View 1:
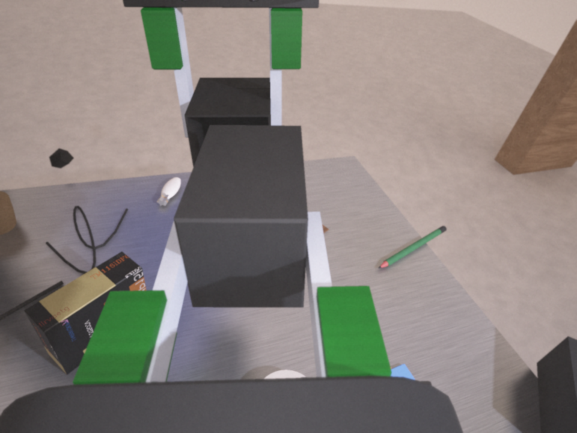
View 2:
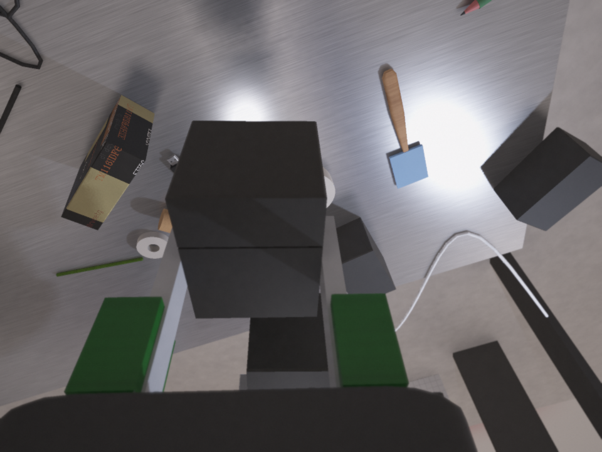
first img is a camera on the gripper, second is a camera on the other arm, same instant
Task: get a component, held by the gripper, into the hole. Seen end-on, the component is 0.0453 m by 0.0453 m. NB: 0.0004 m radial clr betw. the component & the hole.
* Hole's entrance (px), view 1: (231, 152)
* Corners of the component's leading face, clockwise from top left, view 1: (212, 126), (299, 126), (296, 198), (220, 197)

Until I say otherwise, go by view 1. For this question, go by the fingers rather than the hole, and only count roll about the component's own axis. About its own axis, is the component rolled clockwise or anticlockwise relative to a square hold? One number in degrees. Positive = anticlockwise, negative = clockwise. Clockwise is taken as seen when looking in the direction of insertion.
0.0

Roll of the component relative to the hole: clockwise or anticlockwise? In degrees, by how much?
0.0 degrees

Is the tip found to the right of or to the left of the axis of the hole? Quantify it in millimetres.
15.4 mm right

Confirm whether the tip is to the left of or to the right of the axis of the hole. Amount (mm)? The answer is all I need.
15.4 mm right
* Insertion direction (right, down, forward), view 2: [0.03, -0.74, -0.67]
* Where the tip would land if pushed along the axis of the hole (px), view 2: (297, 288)
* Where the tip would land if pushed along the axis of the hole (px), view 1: (258, 138)
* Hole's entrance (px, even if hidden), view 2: (259, 272)

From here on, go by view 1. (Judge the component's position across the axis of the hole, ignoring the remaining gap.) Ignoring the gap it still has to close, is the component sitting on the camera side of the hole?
Yes
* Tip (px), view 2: (296, 327)
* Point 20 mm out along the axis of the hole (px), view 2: (260, 299)
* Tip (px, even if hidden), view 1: (257, 164)

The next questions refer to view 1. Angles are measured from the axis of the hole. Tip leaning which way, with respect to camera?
Away from the camera.
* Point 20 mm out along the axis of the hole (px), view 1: (228, 170)
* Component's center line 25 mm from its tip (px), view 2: (294, 356)
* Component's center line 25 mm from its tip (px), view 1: (254, 190)
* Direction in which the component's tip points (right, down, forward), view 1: [-0.01, -0.60, 0.80]

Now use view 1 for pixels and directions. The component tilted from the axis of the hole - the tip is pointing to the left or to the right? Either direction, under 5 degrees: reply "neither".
neither

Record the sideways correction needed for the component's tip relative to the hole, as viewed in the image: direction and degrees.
Left, 2.2°

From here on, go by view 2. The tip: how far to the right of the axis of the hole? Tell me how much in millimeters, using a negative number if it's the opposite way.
16.9

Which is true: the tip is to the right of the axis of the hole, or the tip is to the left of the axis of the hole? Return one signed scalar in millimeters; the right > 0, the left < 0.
16.9
